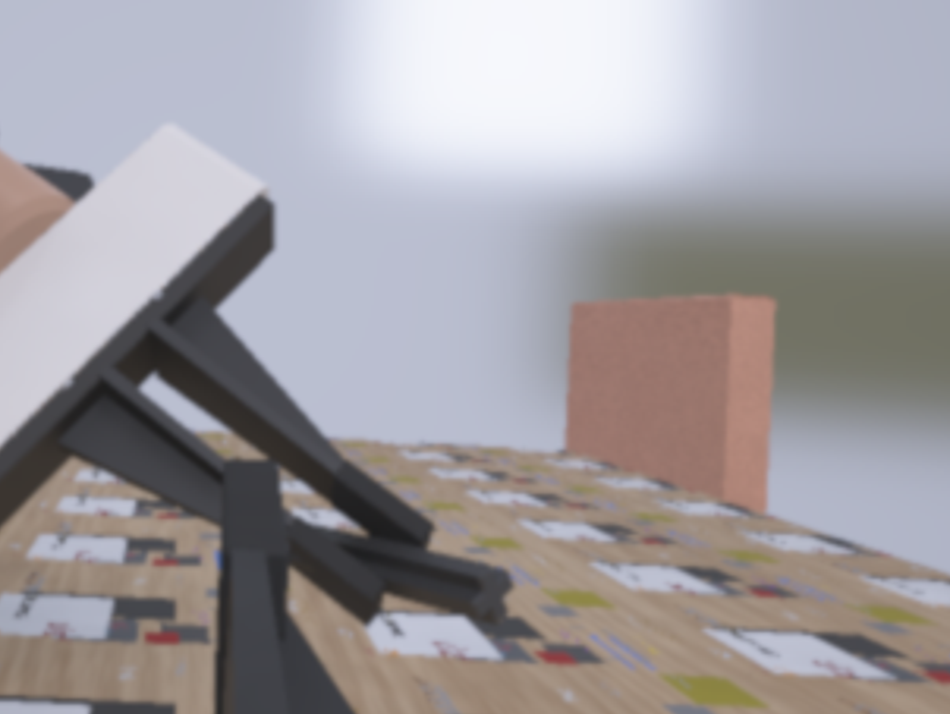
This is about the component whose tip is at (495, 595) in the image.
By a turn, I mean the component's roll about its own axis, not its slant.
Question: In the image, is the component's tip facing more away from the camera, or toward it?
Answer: toward
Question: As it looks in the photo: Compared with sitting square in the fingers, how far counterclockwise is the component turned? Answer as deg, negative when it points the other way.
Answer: -15
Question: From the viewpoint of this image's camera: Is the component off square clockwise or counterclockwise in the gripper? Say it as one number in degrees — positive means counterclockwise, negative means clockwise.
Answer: -15
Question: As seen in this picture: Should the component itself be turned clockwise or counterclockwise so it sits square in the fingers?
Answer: counterclockwise
